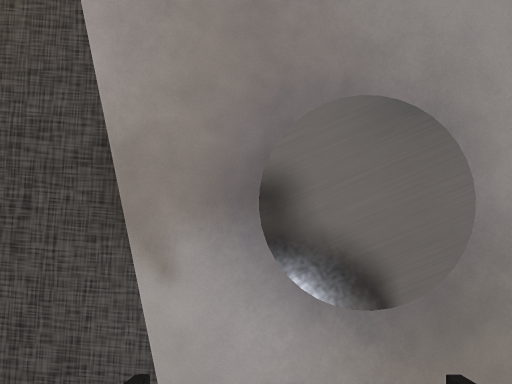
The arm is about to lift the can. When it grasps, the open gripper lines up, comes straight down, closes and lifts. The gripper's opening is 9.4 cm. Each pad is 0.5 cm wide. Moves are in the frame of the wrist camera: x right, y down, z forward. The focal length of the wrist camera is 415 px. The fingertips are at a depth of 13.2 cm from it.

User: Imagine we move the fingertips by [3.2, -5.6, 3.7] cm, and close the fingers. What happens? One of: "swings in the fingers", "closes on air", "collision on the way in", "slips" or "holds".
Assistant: holds
